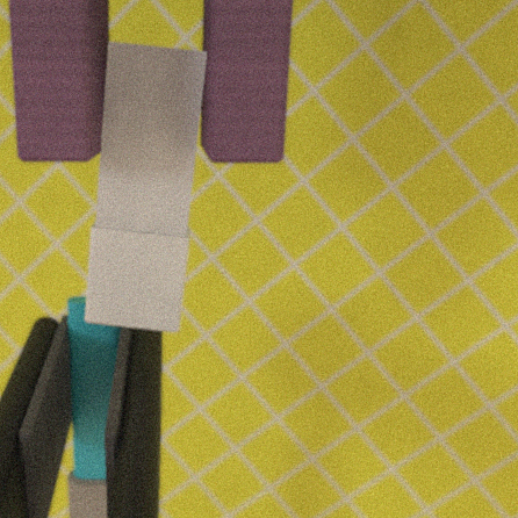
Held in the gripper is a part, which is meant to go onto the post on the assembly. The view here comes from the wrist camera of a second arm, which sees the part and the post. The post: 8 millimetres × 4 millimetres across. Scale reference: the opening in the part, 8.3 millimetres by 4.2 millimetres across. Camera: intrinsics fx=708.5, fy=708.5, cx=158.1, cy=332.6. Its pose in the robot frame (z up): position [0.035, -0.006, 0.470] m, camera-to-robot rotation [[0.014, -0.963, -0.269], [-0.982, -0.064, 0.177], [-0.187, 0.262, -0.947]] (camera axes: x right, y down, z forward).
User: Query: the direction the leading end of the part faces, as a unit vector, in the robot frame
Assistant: [-0.99, 0.09, -0.04]
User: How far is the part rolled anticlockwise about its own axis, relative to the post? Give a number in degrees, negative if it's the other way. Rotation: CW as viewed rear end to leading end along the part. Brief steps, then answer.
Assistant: Across its leading end, its midline runs from (88, 313) to (179, 323)
Matched to the post, that would run from (88, 314) to (179, 323)
So it's rolled about 2° clockwise
=> -2
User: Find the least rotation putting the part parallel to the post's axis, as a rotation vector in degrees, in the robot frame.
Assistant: [0, -1, 5]
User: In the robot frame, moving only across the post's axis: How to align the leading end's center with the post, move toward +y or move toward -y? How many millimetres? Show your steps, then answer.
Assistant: Move to the right ≈ -5.4 mm, along [0.01, -0.97, -0.25]
Move further from the camera ≈ 12.0 mm, along [0.05, 0.25, -0.97]
y: -5.4 × -0.97 + 12.0 × 0.25 = 8.2 mm
=> 8.2 mm +y
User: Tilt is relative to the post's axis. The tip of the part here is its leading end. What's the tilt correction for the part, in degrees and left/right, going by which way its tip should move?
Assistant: 5° right
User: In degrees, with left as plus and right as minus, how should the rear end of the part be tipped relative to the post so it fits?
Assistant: +5°
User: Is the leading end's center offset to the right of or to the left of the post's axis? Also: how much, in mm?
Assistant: 5.4 mm right
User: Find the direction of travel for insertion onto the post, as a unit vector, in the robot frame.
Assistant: [-1.00, 0.00, -0.05]
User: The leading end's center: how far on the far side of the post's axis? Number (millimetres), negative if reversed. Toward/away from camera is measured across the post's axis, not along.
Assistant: -12.0
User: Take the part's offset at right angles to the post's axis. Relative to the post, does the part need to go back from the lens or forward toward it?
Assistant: Back from the lens, 12.0 mm.
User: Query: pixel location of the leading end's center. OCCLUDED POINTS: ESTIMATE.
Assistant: (134, 318)
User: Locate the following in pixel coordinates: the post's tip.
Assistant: (94, 299)
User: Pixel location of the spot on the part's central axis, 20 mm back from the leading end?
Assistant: (148, 164)
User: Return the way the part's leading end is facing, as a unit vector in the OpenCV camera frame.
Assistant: [-0.10, 0.94, 0.32]
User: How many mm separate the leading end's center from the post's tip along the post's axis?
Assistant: 0.7 mm
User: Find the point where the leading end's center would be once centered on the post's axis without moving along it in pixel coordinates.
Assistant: (94, 295)
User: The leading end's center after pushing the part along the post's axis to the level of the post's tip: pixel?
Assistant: (134, 324)
